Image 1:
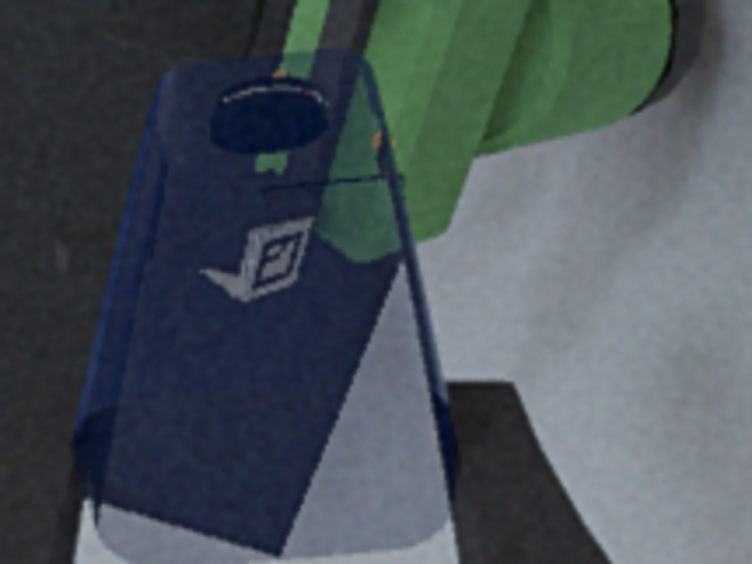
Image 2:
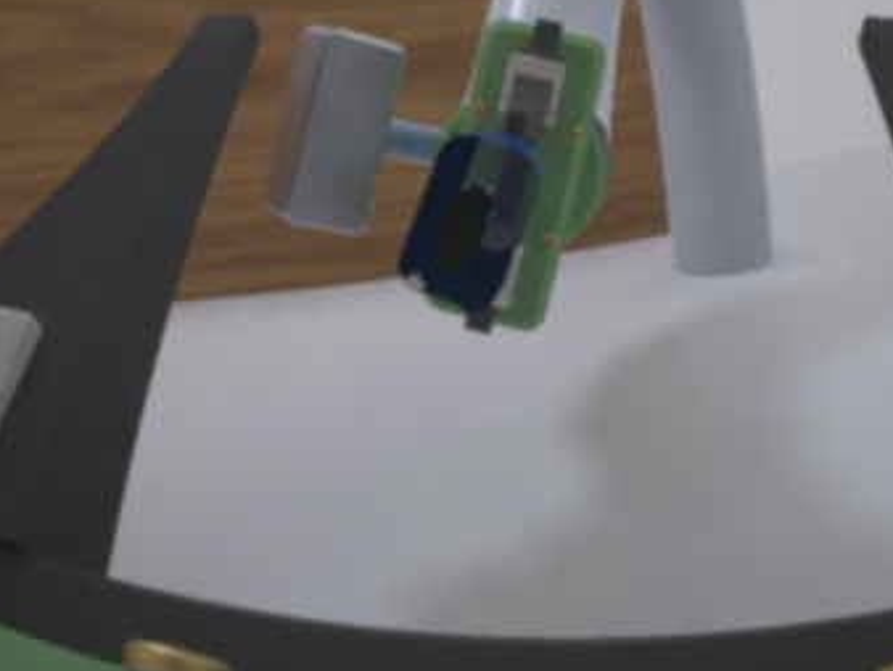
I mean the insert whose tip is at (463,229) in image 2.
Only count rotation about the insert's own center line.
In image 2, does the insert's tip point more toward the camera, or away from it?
toward
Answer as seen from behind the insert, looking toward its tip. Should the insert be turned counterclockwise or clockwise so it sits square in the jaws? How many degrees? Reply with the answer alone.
clockwise, 7°
